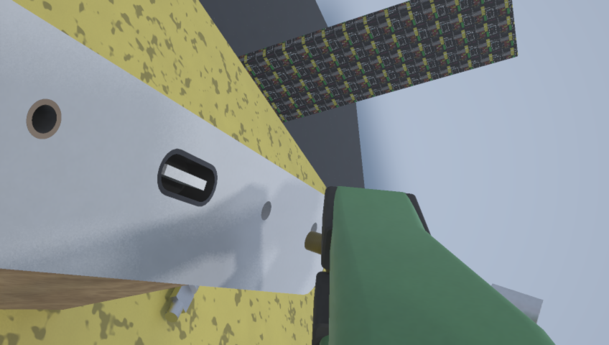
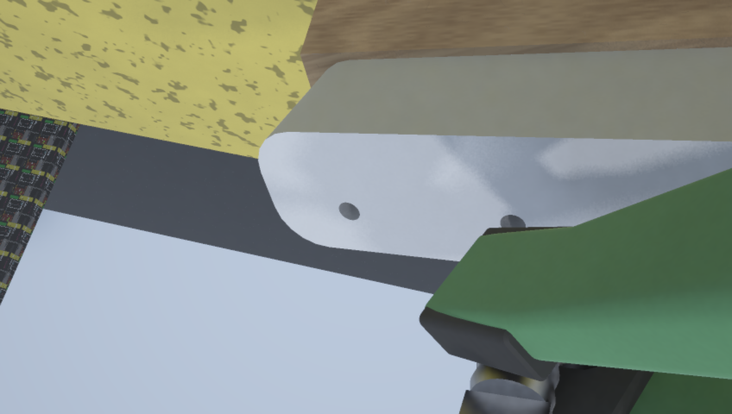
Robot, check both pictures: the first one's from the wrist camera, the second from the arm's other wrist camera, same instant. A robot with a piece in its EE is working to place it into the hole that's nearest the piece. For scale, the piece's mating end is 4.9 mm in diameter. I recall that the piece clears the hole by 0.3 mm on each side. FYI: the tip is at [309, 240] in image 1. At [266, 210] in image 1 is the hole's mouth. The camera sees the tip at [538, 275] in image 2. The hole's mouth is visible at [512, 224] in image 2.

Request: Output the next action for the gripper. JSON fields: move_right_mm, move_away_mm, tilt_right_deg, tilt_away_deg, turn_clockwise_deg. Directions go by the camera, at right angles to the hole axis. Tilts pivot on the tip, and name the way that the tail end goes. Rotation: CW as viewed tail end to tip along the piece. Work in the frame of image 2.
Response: {"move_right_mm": -7.7, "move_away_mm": 7.2, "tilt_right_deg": -2, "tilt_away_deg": 3, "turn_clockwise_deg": 0}
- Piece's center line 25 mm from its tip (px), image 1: [404, 272]
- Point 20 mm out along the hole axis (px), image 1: [332, 230]
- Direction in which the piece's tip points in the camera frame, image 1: [-0.86, -0.24, 0.45]
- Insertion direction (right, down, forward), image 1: [-0.89, -0.22, 0.39]
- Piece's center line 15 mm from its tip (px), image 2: [524, 337]
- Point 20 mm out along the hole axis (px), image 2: [488, 292]
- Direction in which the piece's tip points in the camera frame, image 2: [0.34, -0.61, 0.72]
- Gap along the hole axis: 18.4 mm
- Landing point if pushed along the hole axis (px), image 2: [557, 212]
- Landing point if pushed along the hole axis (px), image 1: [245, 220]

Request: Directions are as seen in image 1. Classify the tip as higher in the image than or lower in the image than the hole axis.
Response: Lower
